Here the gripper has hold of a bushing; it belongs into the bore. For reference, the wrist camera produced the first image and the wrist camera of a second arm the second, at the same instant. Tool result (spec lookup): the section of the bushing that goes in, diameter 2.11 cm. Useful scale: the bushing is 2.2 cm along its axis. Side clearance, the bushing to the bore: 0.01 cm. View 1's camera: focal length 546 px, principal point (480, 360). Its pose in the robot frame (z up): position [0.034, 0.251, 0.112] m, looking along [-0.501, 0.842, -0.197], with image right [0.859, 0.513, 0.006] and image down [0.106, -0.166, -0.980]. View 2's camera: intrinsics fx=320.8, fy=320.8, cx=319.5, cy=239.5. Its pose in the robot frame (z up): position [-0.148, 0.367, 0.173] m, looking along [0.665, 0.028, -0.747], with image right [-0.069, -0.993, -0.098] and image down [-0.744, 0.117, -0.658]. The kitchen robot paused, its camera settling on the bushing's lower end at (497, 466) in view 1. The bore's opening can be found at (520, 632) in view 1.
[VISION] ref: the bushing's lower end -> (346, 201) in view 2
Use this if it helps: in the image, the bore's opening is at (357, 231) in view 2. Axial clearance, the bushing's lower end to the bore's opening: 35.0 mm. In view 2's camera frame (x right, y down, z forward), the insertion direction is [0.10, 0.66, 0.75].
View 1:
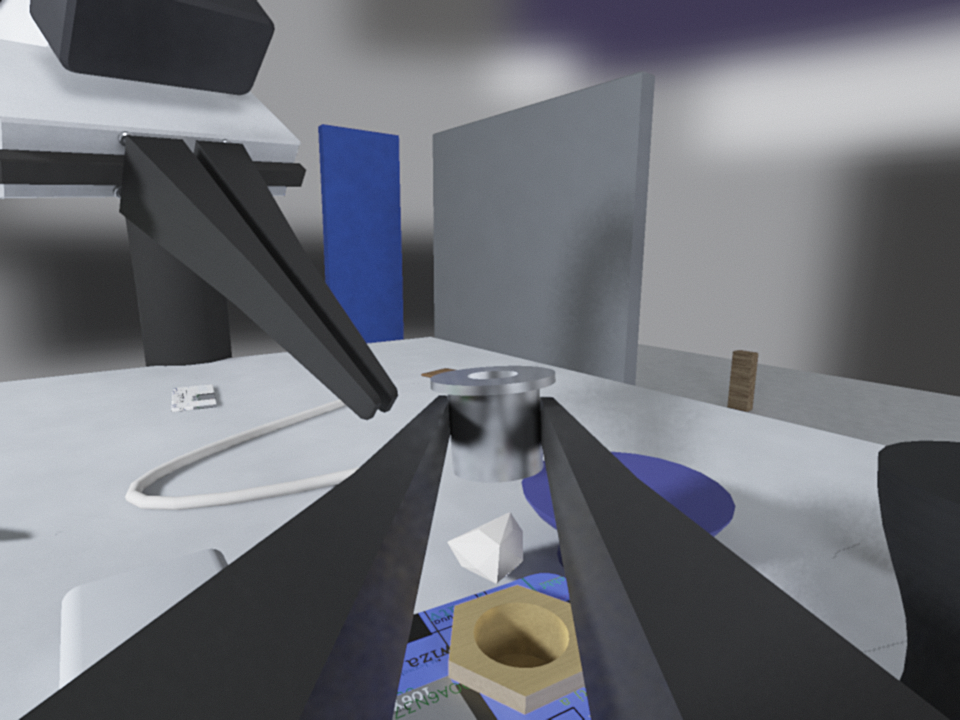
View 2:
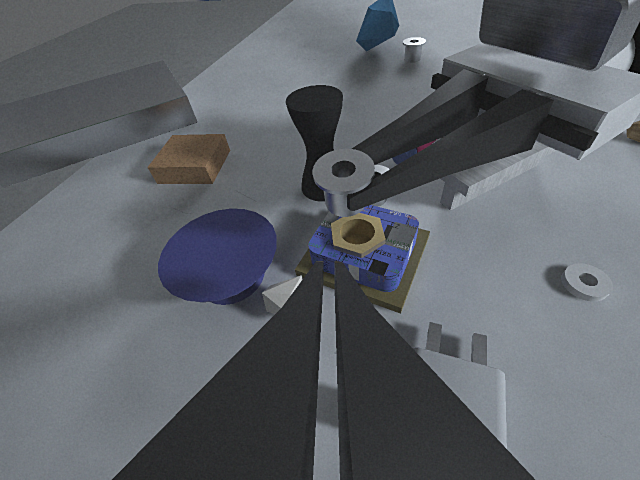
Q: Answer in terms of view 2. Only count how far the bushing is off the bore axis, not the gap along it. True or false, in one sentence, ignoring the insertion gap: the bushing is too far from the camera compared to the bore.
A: False, it is not too far from the camera.

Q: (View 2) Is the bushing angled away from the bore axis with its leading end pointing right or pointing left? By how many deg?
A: Right, 1°

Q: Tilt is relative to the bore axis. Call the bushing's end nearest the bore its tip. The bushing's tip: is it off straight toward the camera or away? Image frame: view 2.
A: Away, by 6°.

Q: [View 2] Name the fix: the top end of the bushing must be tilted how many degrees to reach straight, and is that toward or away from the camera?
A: 6 degrees away from the camera

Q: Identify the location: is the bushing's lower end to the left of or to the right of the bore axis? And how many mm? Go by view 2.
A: Left, 5.7 mm

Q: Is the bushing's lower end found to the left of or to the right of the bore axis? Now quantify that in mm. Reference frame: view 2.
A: Left, 5.7 mm

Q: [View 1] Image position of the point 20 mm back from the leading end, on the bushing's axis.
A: (492, 382)

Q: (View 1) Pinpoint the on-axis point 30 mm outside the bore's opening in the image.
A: (523, 509)

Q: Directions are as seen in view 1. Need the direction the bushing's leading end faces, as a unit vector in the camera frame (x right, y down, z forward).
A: [0.06, 0.99, 0.12]

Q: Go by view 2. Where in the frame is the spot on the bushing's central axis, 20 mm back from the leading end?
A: (343, 171)

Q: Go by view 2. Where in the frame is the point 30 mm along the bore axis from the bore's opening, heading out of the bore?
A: (356, 193)

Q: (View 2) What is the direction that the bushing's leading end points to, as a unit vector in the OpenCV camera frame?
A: [0.12, 0.58, 0.81]

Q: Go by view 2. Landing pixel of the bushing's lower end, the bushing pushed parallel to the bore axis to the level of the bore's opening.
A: (348, 245)

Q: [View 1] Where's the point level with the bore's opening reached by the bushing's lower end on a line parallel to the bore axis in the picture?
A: (496, 601)

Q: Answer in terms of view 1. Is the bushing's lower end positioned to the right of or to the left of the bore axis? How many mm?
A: Left, 6.0 mm
